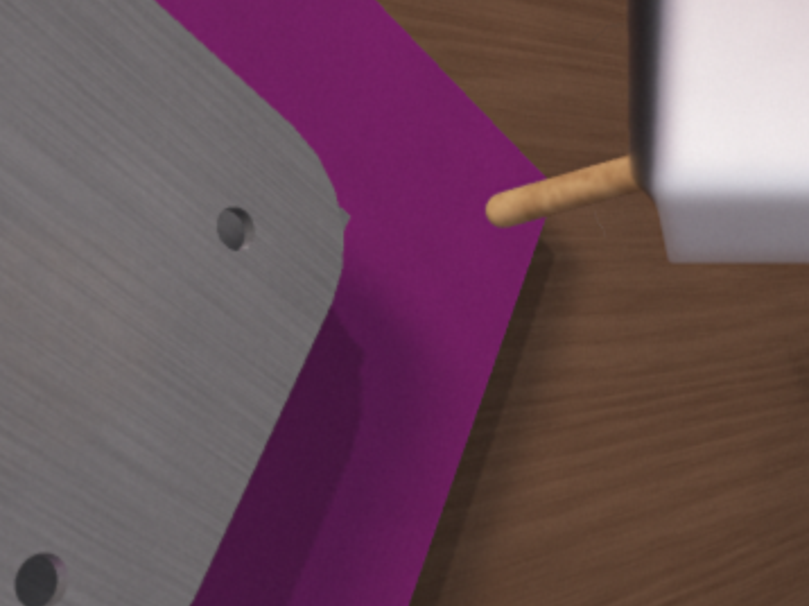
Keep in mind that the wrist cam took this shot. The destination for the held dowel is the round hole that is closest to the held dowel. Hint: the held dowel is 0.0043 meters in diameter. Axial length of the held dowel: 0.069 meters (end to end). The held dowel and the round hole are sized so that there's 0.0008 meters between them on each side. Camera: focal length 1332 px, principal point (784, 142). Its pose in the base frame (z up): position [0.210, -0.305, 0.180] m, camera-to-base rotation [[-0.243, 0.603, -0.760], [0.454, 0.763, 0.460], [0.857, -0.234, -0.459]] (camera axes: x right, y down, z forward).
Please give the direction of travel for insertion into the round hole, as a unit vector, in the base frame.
[0.00, 0.00, -1.00]
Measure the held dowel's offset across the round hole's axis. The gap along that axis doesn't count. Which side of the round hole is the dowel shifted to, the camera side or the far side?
The far side, 5 mm.
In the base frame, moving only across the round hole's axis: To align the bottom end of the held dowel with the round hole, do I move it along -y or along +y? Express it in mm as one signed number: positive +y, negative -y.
-9
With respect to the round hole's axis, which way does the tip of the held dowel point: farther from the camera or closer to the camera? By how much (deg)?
Farther, 2°
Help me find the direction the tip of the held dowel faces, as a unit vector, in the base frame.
[-0.02, 0.02, -1.00]
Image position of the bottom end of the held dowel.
(491, 213)
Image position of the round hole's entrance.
(235, 228)
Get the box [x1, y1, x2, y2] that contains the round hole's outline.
[216, 206, 254, 250]
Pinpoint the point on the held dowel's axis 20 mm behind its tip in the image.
(618, 177)
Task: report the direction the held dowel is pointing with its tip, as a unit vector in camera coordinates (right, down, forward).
[-0.84, 0.24, 0.48]
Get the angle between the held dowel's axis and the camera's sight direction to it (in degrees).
48°
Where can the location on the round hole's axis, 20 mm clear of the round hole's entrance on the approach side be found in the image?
(342, 196)
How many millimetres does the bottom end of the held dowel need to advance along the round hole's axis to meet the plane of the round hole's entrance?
37 mm
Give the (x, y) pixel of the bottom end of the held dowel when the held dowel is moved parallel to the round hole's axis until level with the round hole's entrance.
(283, 271)
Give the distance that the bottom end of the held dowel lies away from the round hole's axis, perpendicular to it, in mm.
9 mm
